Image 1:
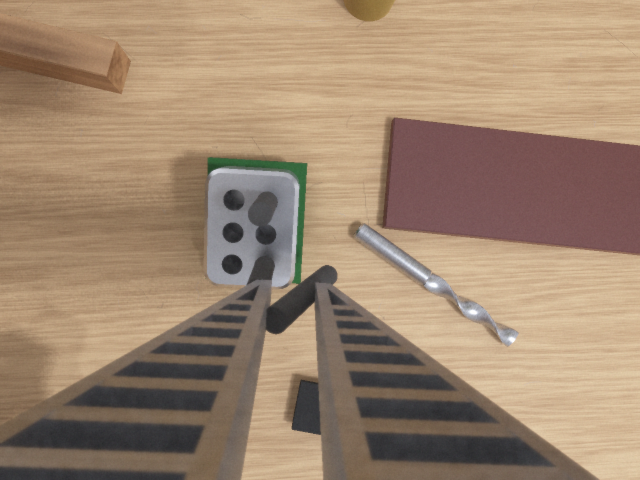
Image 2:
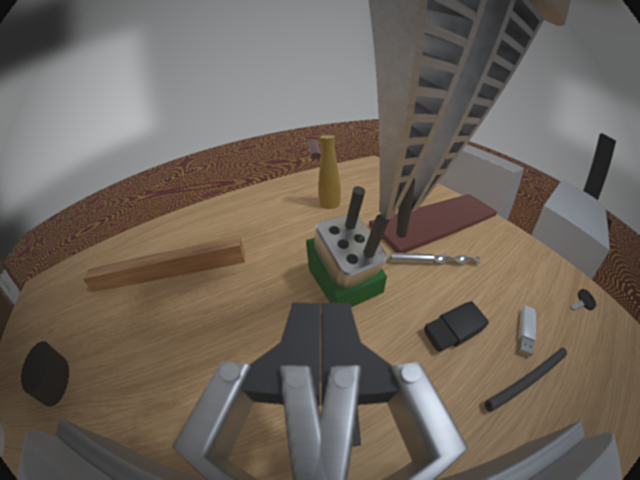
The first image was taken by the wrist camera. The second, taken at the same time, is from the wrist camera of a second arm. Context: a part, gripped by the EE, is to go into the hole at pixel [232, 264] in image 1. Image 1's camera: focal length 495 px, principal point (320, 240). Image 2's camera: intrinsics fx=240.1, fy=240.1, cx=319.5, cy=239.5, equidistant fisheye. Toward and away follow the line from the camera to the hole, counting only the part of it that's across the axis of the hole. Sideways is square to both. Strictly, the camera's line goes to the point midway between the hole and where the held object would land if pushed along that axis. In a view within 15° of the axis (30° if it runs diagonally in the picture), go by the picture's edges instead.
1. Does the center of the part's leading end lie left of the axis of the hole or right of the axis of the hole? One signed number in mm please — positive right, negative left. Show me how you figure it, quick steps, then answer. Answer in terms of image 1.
Tip at (327, 275), hole at (232, 264)
Gap along the axis ≈ 9.3 mm
Pushed straight in, it lands at (326, 268)
Its miss has a component of 94.2 px right
Scale that way ≈ 2.6 px/mm
Offset = 94.2 / 2.6 = 36.2 mm
Answer: 36.2
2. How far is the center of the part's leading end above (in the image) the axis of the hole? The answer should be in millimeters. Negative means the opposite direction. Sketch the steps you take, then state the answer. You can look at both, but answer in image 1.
Tip at (327, 275), hole at (232, 264)
Gap along the axis ≈ 9.3 mm
Pushed straight in, it lands at (326, 268)
Its miss has a component of 5.2 px down in the image
Scale that way ≈ 2.52 px/mm
Offset = 5.2 / 2.52 = 2.1 mm
Answer: -2.1
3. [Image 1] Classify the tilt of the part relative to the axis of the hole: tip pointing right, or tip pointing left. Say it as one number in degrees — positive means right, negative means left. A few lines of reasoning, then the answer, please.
Tip at (327, 275)
50 mm back along its center line: (276, 319)
If it were straight, that would be at (337, 324)
The difference has a component of 61.0 px left
At about 3.68 px/mm, that's 61.0 / 3.68 = 16.6 mm
Its back end leans asin(16.6 / 50) = 19° that way, so its tip points right
Answer: 19
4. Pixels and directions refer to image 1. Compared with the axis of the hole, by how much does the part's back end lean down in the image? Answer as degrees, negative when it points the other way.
-1
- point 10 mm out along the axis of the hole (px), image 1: (228, 271)
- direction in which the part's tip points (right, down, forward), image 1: [0.30, -0.17, 0.94]
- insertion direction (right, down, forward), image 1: [-0.04, -0.19, 0.98]
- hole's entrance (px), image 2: (352, 259)
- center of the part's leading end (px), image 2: (401, 232)
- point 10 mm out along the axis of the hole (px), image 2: (355, 249)
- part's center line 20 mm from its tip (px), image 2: (403, 215)
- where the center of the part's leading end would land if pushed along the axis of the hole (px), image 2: (397, 241)
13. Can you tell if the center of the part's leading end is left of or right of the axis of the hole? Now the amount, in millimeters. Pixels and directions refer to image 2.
22.2 mm right
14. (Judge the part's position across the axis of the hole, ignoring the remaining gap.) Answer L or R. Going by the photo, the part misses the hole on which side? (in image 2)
R
